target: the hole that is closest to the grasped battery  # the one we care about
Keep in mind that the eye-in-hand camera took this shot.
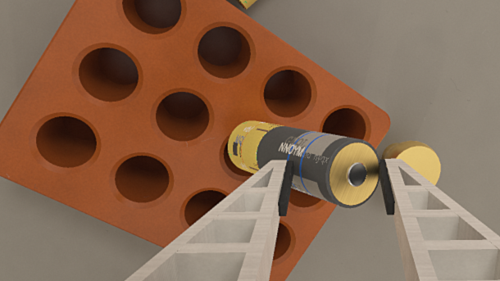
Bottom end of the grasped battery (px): (251, 145)
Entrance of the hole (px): (248, 155)
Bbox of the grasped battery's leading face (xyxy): [227, 120, 273, 170]
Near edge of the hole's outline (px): (240, 133)
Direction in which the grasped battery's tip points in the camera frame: [-0.59, -0.11, 0.80]
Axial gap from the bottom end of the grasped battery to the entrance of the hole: 11 mm
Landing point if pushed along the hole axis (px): (248, 138)
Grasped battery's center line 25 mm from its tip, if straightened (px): (258, 165)

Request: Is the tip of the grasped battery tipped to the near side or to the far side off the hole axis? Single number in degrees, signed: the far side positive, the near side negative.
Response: 1

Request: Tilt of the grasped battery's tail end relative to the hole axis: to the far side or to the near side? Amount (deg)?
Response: 1° to the near side

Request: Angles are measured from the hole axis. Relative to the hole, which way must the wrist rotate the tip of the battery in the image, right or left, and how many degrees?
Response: Right, 21 degrees

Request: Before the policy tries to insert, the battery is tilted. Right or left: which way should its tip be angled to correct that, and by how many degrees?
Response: Right, 21 degrees

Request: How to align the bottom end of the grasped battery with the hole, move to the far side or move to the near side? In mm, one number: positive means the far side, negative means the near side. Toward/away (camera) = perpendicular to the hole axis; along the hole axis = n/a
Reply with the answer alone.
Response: 8

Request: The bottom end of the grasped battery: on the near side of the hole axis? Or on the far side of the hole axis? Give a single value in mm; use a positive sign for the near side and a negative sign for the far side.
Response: 8
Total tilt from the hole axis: 21°
